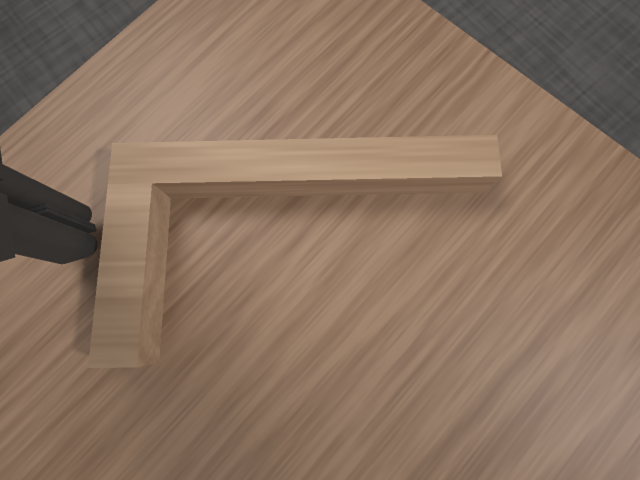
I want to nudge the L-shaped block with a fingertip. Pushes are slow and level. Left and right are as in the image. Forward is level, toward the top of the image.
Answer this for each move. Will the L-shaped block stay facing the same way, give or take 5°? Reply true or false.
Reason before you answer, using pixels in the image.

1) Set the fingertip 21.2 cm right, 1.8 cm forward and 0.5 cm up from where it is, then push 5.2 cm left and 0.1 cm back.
Center of mass: [253, 200]
Path: [555, 188] to [435, 190]
Looking along the push, its line passes 0.1 cm right of the center of mass.
That leaves almost no lever to turn it.
Answer: true
